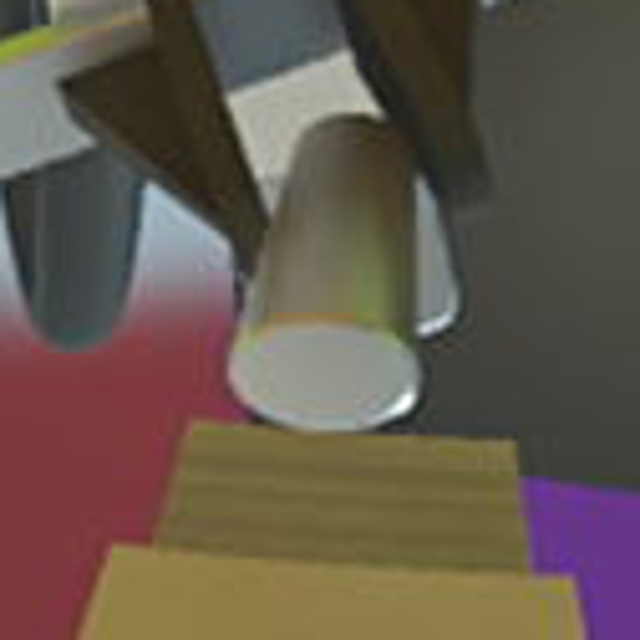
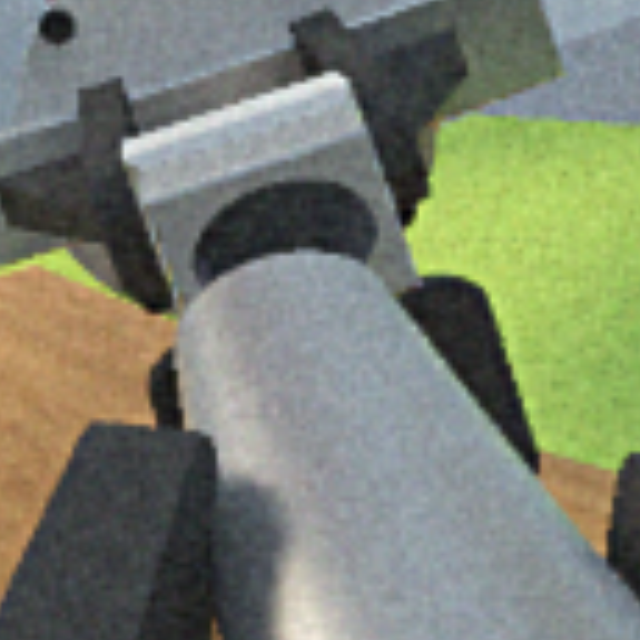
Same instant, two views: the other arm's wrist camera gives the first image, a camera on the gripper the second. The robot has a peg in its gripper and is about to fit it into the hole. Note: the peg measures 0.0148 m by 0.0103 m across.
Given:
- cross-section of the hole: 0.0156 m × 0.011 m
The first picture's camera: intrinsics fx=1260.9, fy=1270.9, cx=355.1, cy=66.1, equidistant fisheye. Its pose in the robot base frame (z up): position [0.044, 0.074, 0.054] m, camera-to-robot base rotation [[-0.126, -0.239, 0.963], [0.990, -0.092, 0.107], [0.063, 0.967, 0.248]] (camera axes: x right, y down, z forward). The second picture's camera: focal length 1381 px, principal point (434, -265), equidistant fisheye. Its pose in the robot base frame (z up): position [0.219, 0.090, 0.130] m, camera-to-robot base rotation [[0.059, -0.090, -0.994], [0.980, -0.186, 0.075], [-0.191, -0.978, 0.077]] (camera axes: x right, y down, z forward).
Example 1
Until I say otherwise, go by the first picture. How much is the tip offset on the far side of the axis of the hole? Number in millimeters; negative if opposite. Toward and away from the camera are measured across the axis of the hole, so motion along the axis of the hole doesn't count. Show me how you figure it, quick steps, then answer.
The first picture: tip at (322, 376), hole at (344, 530)
The second picture: tip at (281, 326), hole at (285, 247)
Let g be the gap along the axis, d the offset away from the first picture's camera, and s the offset to the right in the first picture
s ≈ -2.5 mm
In the first picture it looks 11.6 mm out along the axis: 0.57 g - 0.82 d - 0.02 s = 11.6
In the second picture it looks 4.9 mm out along the axis: 0.25 g - 0.97 d + 0.05 s = 4.9
Solving: g = 20.4 mm, d = 0.1 mm
Final answer: 0.1
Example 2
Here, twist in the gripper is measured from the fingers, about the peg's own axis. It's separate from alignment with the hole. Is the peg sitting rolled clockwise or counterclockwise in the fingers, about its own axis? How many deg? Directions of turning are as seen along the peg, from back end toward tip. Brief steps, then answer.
Across its tip, its midline runs from (235, 370) to (410, 381)
Square in the fingers, that would run from (240, 397) to (406, 354)
So it's rolled about 20° counterclockwise
Final answer: 20° counterclockwise
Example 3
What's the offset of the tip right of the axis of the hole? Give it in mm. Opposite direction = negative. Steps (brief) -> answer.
Tip at (322, 376), hole at (344, 530)
Gap along the axis ≈ 20.8 mm
Pushed straight in, it lands at (304, 529)
Its miss has a component of 40.6 px left
Scale that way ≈ 16.22 px/mm
Offset = 40.6 / 16.22 = 2.5 mm
Final answer: -2.5
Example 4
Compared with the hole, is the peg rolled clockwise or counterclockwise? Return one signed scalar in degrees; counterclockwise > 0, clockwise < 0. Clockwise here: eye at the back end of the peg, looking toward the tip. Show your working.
Across its tip, its midline runs from (235, 370) to (410, 381)
Matched to the hole, that would run from (235, 369) to (410, 383)
So it's rolled about 1° clockwise
Final answer: -1
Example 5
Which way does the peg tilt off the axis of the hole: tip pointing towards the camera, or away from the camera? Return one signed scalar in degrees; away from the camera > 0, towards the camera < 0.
0
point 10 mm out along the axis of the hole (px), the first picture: (350, 448)
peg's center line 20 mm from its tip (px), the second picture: (325, 429)
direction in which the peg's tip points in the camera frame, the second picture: [-0.22, 0.14, 0.97]
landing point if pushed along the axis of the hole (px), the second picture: (255, 254)
